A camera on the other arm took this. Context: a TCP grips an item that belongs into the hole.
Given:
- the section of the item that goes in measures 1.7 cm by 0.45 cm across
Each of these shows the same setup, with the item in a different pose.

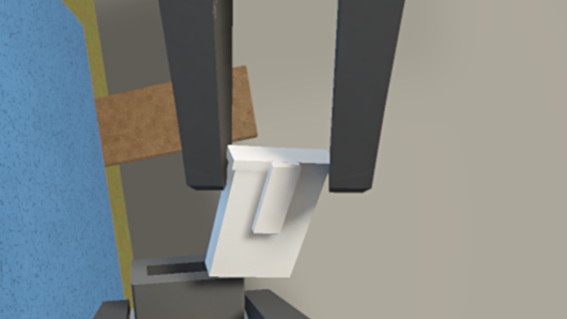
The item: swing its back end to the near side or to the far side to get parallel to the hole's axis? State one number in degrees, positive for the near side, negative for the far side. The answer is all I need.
-12

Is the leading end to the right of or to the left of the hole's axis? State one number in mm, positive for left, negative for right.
-13.1

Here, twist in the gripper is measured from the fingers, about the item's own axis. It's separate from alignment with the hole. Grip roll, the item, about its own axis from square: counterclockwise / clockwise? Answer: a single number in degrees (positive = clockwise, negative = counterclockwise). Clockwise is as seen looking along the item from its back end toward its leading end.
-21

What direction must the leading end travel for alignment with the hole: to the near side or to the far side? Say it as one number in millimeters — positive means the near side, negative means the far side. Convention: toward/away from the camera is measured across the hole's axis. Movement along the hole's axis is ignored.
-5.6

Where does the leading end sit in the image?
(246, 270)

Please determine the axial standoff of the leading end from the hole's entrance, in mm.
2.0 mm

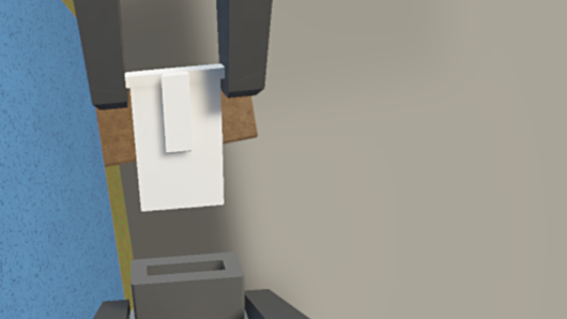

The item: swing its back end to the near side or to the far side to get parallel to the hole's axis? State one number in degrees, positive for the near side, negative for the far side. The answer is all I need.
0

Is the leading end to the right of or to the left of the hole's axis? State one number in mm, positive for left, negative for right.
0.0

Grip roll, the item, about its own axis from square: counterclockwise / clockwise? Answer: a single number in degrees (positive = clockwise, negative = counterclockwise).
0

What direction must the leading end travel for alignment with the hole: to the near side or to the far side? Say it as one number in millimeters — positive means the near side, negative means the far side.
0.0

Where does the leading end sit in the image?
(181, 204)

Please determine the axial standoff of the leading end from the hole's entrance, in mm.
15.1 mm

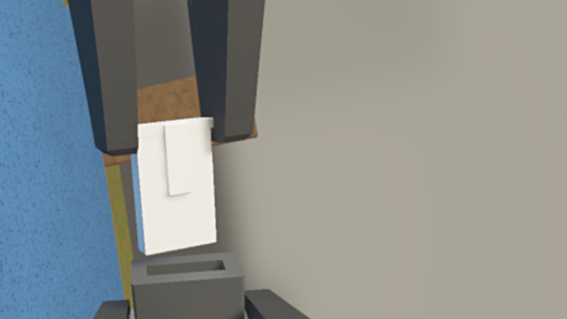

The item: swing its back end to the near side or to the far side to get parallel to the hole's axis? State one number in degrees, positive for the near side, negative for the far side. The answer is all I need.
9

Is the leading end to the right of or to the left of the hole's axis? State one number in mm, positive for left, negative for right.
1.4

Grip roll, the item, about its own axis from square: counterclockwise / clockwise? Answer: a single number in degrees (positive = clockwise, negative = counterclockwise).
-4

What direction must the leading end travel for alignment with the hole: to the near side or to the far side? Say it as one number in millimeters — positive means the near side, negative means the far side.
3.2

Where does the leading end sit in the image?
(177, 246)

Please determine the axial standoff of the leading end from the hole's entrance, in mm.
3.7 mm

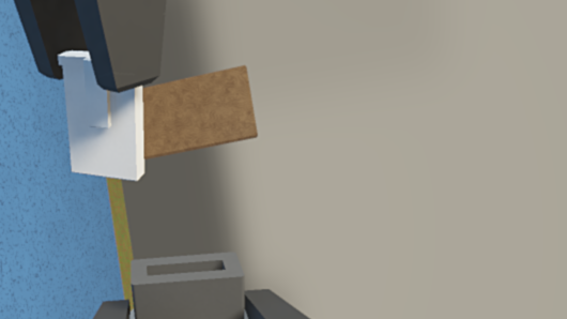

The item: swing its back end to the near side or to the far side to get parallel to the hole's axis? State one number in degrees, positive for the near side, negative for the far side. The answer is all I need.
-5

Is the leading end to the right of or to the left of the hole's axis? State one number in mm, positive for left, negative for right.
16.0

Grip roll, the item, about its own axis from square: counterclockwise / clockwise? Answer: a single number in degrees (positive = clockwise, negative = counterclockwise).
-28

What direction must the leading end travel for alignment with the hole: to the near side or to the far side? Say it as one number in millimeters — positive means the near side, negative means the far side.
18.2

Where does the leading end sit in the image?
(107, 173)

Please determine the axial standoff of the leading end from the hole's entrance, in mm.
17.7 mm

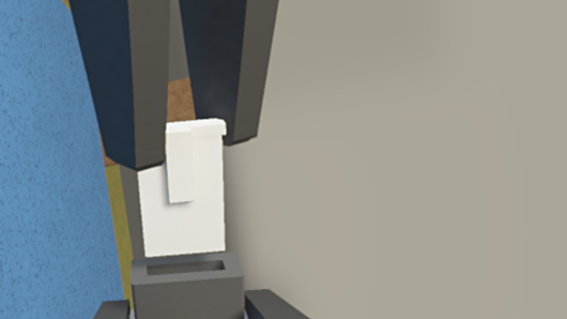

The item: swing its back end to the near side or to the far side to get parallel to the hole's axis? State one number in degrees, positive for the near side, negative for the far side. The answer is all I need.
0

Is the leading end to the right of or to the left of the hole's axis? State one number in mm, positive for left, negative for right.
0.0

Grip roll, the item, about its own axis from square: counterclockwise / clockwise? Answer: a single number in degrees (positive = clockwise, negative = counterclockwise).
32

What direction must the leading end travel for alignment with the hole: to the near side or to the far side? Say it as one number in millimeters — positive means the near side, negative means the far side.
0.0

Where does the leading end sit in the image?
(184, 250)

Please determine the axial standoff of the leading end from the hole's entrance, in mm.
4.4 mm

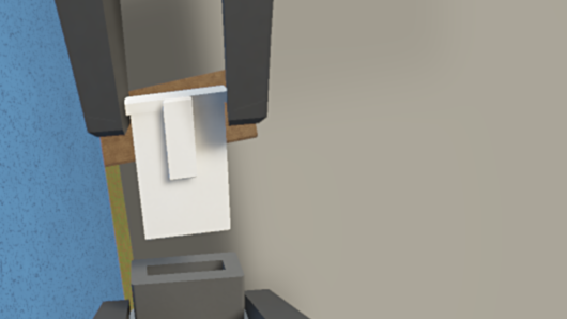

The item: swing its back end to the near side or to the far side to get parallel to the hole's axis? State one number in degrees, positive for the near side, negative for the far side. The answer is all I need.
-1

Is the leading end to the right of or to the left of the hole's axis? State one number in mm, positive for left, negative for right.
-0.8

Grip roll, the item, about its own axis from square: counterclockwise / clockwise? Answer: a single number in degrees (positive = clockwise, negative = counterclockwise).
-9

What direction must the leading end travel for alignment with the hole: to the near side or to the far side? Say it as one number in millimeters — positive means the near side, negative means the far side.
-5.9

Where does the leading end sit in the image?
(186, 230)

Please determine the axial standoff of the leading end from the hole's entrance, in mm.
11.7 mm

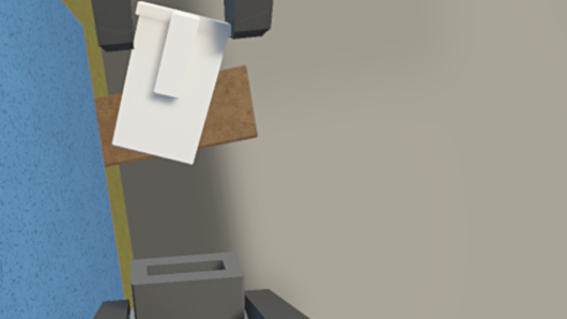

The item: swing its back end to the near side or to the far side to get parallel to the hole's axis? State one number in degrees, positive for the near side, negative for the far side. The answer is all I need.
0

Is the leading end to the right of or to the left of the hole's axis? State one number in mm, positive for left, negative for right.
5.3

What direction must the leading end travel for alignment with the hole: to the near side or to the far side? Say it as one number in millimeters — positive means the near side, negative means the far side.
3.3

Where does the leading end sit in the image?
(152, 152)

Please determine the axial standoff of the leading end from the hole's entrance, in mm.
26.1 mm

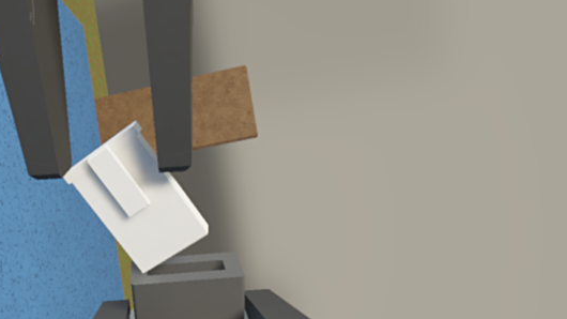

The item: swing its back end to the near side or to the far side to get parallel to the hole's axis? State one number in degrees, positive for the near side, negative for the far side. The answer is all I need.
5

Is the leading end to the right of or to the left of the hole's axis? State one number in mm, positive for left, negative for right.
1.8

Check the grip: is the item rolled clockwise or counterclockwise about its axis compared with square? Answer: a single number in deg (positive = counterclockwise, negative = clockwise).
-1

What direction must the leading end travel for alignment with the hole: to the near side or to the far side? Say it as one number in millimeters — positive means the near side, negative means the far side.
-0.2

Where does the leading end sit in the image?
(176, 250)

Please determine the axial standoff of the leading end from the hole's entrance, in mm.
4.6 mm
